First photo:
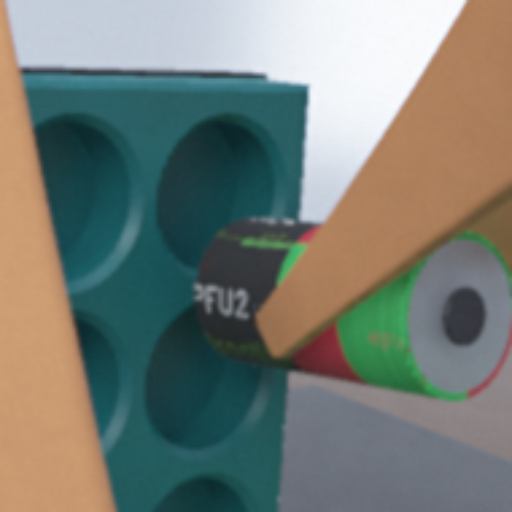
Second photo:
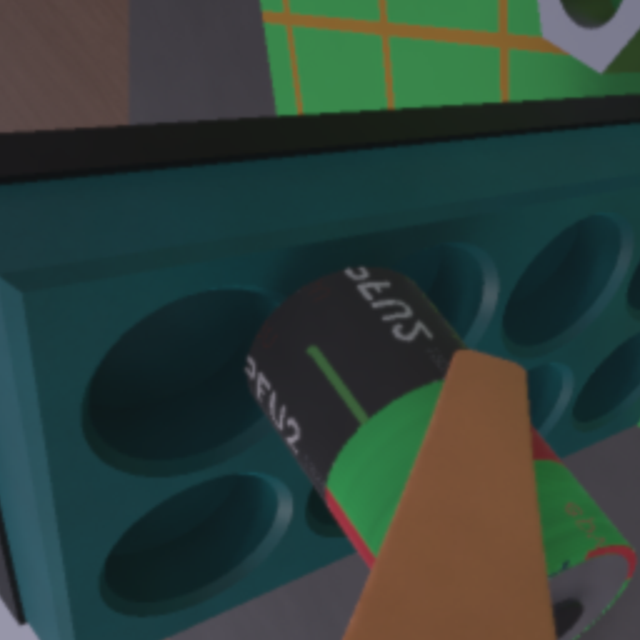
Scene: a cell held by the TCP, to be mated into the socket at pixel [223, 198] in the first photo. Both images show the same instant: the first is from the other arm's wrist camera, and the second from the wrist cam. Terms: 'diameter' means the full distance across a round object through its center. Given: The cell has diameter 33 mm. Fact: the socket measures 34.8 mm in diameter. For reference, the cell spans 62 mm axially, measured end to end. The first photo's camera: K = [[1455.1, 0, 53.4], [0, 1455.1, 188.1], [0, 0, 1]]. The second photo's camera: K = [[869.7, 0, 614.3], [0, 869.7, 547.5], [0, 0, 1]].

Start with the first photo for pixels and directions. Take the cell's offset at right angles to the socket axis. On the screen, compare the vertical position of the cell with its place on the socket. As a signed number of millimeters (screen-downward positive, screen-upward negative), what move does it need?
-18.6 mm
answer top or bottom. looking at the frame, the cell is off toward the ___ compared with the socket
bottom
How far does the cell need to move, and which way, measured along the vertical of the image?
18.6 mm toward the top
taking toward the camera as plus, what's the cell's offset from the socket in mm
-10.6 mm
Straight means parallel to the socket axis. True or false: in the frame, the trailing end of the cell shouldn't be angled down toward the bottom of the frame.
False
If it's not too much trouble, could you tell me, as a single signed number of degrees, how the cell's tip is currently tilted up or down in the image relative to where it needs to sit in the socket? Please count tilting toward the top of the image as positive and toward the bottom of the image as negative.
-6°
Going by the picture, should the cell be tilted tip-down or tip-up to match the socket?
tip-up
